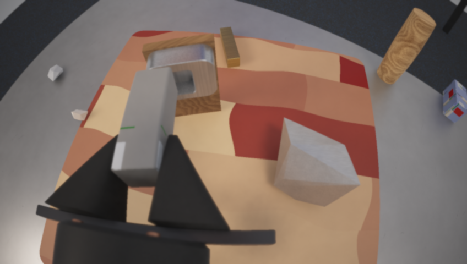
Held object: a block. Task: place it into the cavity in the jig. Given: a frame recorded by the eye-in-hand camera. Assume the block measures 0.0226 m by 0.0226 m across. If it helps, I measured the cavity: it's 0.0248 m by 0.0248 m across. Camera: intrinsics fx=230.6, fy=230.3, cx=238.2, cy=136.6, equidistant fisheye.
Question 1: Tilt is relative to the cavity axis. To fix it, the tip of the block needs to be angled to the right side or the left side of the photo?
It needs to be angled to the left side.
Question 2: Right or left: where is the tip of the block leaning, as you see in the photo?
right
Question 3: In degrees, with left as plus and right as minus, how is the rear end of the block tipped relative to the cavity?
+5°
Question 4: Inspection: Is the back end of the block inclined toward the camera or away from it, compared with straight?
The back end is inclined 5° toward the camera.
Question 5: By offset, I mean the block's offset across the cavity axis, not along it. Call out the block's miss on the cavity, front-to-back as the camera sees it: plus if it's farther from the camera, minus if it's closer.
-16 mm
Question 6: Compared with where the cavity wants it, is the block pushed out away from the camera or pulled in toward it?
Pulled in
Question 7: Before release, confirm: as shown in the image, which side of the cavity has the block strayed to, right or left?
Left
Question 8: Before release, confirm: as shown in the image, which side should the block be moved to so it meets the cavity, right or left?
Right
